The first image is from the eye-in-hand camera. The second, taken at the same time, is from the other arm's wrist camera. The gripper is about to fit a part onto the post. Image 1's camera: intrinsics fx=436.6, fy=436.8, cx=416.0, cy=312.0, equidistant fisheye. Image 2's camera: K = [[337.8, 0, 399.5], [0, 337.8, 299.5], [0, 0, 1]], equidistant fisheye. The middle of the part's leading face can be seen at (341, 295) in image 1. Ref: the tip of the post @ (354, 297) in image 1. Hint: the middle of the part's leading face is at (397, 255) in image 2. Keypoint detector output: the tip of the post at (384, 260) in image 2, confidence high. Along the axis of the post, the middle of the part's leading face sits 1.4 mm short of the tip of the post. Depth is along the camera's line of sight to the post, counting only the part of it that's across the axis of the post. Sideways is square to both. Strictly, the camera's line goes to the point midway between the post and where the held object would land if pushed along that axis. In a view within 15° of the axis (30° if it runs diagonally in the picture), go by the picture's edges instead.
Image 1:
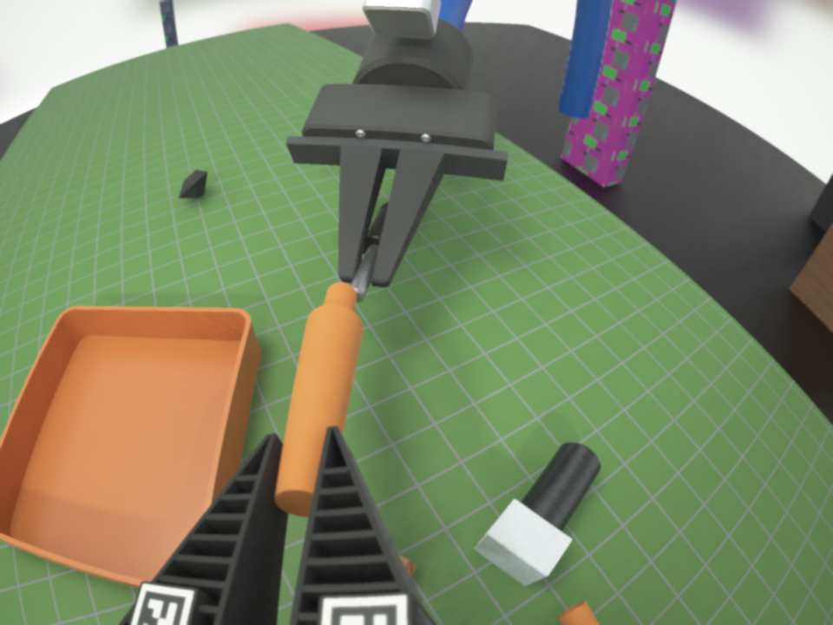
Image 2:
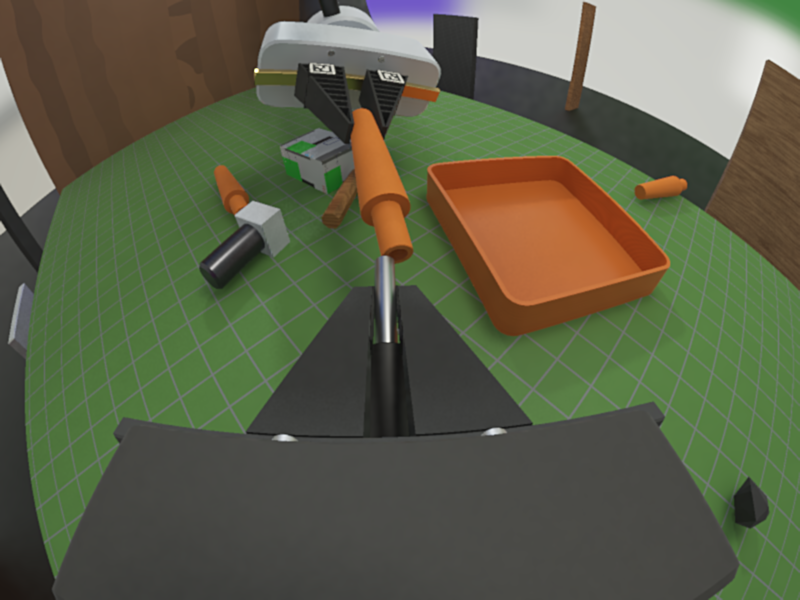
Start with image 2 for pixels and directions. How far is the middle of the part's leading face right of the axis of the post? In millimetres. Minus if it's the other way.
5.2

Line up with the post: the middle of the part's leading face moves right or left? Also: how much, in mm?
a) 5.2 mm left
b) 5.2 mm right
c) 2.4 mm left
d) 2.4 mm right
a

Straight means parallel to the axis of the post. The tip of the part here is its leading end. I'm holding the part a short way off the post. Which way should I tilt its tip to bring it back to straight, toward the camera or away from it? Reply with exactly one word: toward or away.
toward

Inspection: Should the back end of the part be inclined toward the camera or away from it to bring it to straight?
The back end should be inclined 6.1° away from the camera.

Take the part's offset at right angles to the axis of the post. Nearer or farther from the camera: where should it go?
farther

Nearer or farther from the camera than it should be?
nearer

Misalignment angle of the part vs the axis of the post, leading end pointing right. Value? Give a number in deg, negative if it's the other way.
10.2

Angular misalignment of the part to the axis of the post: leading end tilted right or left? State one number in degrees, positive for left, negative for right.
-10.2
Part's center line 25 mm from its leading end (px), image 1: (334, 331)
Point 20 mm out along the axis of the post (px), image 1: (341, 328)
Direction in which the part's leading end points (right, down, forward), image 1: [-0.02, -0.56, 0.83]
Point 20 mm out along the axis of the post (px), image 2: (383, 223)
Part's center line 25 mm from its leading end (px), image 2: (385, 208)
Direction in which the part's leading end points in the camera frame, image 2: [0.22, 0.87, -0.43]
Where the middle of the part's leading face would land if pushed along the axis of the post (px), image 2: (397, 257)
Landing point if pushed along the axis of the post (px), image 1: (342, 293)

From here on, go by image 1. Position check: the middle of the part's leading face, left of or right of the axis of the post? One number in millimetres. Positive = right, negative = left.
-5.3
